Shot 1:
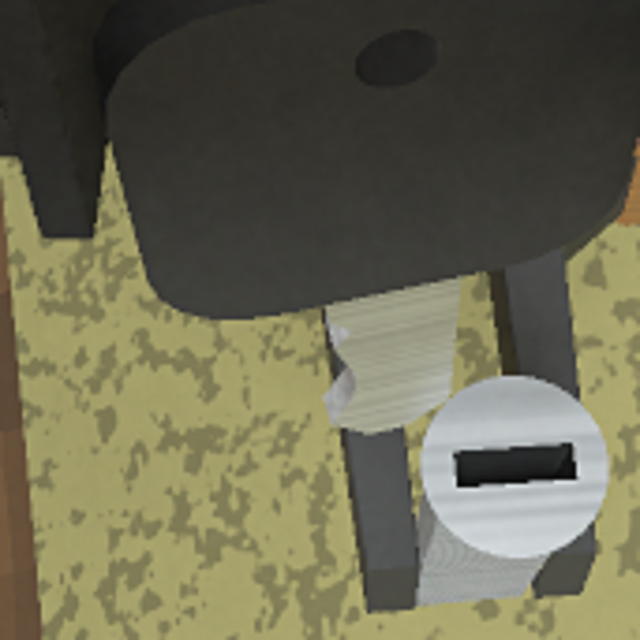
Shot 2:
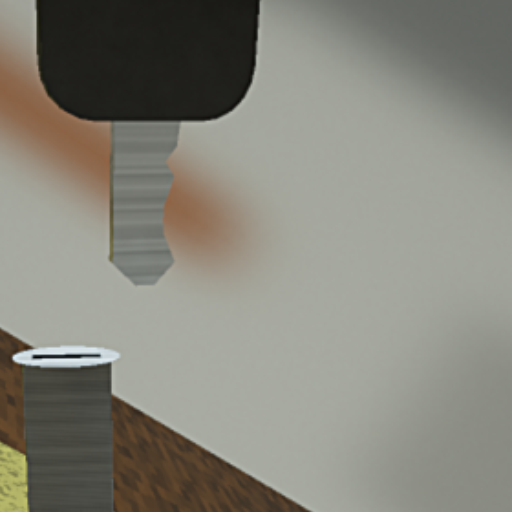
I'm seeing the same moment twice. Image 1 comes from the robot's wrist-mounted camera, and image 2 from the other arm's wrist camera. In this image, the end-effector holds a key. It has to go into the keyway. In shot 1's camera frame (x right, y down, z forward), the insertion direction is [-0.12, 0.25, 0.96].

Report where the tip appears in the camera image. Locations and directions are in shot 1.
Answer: (384, 416)
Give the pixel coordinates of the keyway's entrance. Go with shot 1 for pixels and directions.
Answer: (515, 465)
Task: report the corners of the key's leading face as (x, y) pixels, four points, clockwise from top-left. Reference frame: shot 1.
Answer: (362, 406), (398, 398), (406, 425), (369, 433)
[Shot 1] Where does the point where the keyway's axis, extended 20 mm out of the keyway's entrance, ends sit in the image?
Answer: (551, 386)
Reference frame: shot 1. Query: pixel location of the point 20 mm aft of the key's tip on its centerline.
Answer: (385, 273)
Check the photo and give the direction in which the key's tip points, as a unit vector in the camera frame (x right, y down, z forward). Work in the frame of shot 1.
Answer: [-0.09, 0.39, 0.92]
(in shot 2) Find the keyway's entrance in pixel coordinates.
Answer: (66, 356)
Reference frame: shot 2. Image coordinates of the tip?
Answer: (142, 283)
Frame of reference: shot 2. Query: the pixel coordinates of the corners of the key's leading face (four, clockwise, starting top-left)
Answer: (131, 281), (150, 280), (154, 284), (135, 285)
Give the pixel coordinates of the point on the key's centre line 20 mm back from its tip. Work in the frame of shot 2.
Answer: (146, 125)
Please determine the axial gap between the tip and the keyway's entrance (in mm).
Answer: 10
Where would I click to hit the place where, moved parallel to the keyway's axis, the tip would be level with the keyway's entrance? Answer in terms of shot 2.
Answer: (143, 357)
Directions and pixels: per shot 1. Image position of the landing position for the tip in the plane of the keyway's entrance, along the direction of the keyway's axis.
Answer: (379, 453)
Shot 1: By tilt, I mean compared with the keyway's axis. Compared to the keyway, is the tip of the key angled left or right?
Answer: Right.
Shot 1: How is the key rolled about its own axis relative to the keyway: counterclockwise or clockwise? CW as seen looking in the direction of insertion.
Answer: counterclockwise
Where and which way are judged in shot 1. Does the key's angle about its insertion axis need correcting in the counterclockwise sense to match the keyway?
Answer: No.
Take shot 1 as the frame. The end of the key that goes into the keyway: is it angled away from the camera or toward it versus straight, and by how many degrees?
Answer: Toward the camera, 7°
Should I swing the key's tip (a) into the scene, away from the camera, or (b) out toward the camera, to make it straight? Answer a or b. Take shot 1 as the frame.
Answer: a
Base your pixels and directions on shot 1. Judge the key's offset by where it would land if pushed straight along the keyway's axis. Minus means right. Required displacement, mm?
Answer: -10 mm
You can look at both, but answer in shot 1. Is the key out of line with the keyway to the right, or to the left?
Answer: left
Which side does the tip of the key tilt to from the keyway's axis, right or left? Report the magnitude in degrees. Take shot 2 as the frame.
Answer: 1° left
